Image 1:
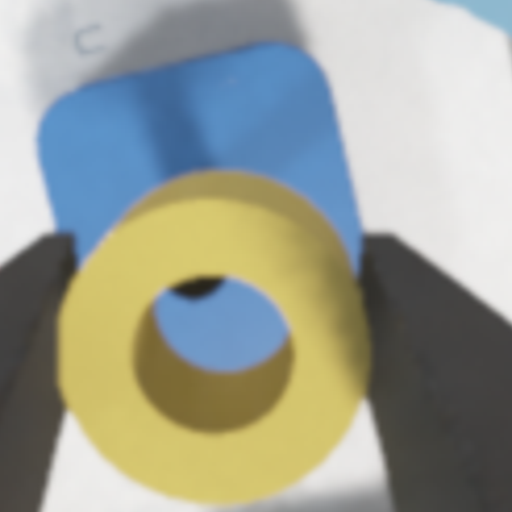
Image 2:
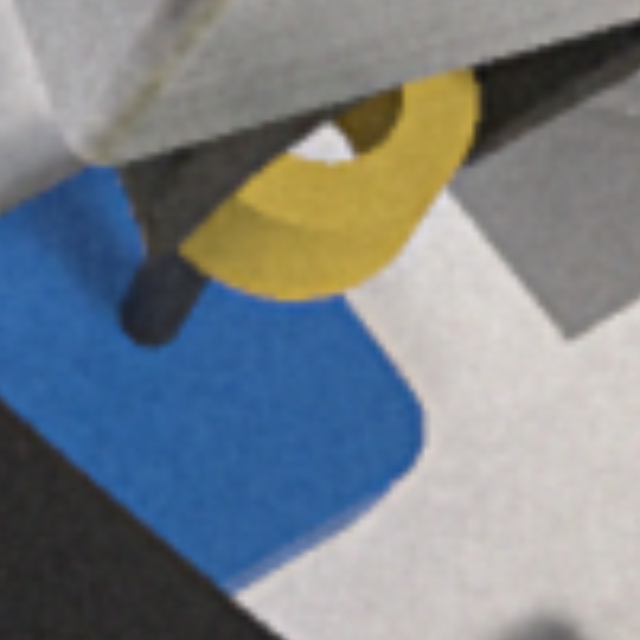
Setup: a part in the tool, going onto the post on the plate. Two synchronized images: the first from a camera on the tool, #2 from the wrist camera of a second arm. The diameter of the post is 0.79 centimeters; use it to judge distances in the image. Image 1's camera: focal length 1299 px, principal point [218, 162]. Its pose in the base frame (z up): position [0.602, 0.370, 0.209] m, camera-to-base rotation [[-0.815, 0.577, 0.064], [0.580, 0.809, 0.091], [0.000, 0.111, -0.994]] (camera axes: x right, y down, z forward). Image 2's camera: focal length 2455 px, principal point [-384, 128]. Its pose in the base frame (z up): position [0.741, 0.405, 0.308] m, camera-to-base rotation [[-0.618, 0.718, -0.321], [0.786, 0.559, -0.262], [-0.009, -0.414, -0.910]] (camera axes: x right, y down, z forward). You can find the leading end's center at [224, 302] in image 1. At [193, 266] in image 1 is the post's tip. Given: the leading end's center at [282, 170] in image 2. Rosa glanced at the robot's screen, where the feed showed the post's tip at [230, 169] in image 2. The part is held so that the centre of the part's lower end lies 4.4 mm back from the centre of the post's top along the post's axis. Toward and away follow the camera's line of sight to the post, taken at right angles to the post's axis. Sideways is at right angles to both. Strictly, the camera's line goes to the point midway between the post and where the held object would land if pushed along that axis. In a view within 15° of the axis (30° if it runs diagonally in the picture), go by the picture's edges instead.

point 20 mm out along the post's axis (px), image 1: [189, 306]
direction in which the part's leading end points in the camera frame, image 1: [0.06, -0.12, 0.99]
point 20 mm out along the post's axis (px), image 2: [275, 89]
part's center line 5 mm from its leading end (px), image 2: [291, 152]
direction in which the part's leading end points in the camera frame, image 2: [0.06, 0.39, 0.92]
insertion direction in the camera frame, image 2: [0.01, 0.41, 0.91]
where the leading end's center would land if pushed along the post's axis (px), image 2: [272, 186]
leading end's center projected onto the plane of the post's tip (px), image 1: [224, 293]
